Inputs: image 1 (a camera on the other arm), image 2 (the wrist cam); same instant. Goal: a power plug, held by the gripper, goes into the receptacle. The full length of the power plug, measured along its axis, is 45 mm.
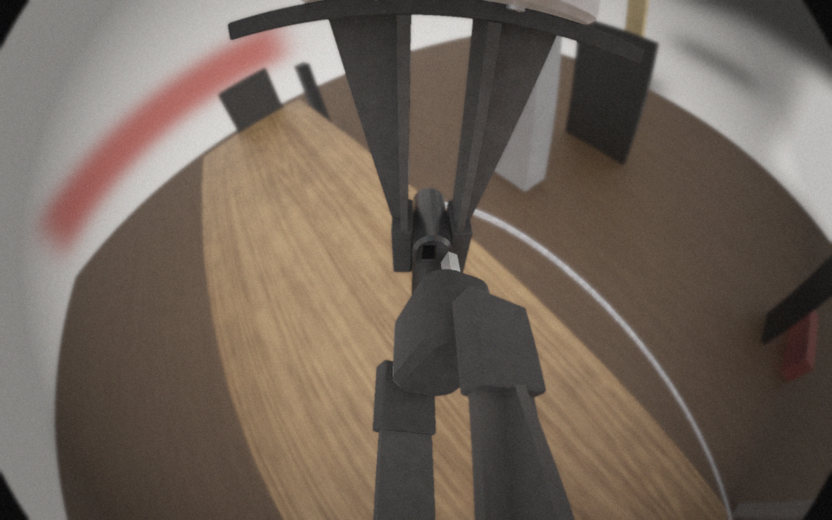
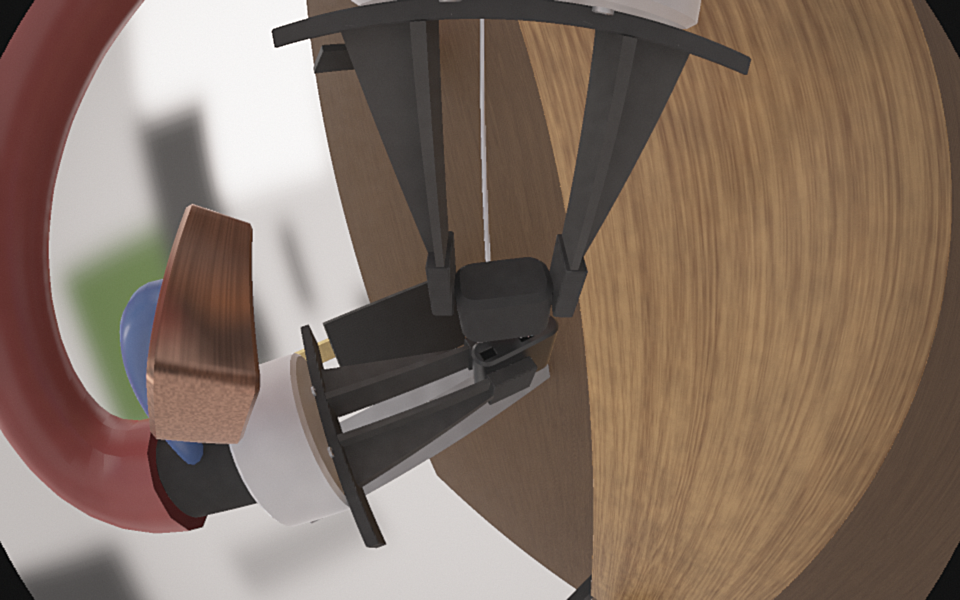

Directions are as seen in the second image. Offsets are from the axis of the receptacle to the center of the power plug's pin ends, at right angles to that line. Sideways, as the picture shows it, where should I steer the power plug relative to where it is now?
Further right
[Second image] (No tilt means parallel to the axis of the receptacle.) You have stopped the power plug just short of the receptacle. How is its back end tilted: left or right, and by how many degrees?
Left, 2°
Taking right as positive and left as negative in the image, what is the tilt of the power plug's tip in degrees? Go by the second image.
2°
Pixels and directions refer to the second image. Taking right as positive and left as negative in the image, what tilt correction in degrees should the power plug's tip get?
-2°
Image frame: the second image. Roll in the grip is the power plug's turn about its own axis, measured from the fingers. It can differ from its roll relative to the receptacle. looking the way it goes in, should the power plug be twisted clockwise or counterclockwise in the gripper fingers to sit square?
clockwise
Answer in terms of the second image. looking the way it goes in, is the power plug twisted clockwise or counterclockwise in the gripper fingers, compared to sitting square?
counterclockwise
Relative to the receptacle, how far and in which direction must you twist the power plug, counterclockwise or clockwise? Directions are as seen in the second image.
Twist it 22° counterclockwise.
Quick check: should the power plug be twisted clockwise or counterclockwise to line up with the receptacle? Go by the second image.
counterclockwise
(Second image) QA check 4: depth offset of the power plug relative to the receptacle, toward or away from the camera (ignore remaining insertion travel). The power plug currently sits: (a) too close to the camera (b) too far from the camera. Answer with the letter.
b
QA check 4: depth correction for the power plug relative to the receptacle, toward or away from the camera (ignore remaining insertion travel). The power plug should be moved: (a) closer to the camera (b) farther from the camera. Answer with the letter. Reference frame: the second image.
a
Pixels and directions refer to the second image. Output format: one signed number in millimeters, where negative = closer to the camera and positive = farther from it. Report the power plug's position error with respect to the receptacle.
3.3
